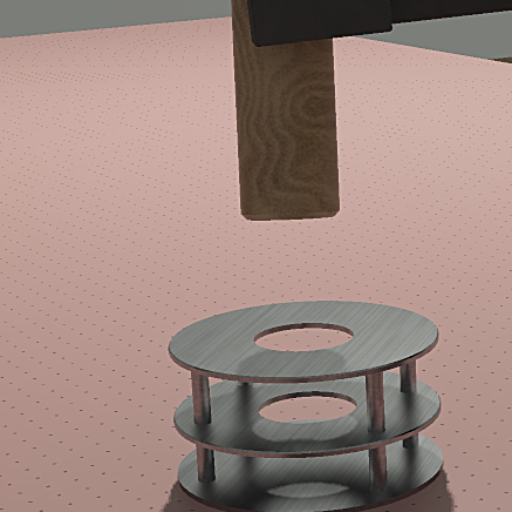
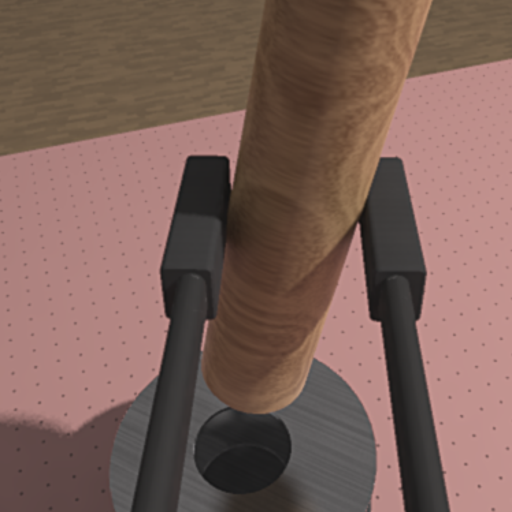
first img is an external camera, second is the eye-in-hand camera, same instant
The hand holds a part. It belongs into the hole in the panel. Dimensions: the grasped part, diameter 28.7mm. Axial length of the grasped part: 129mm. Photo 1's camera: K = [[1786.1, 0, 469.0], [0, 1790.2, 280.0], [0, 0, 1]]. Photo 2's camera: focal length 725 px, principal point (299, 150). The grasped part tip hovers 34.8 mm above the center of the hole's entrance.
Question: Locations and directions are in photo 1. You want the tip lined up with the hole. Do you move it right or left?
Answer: right

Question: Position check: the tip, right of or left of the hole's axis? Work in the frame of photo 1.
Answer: left

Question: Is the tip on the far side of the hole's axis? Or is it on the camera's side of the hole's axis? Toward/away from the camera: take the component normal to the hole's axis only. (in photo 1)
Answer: far side

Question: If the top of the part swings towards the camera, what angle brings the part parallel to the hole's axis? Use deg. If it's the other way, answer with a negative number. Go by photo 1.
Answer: 10

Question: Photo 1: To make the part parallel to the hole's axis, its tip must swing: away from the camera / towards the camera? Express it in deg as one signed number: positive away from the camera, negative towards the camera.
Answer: 10

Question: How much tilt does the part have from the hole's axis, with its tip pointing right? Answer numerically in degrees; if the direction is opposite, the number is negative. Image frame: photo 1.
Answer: -1
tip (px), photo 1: (290, 218)
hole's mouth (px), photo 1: (303, 336)
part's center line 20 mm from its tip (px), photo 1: (287, 148)
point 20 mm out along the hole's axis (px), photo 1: (300, 270)
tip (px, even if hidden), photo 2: (253, 369)
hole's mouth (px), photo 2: (242, 446)
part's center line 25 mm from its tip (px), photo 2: (268, 310)
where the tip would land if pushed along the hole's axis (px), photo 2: (256, 442)
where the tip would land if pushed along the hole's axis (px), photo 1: (297, 333)

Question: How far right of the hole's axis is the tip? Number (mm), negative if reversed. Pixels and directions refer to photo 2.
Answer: 4
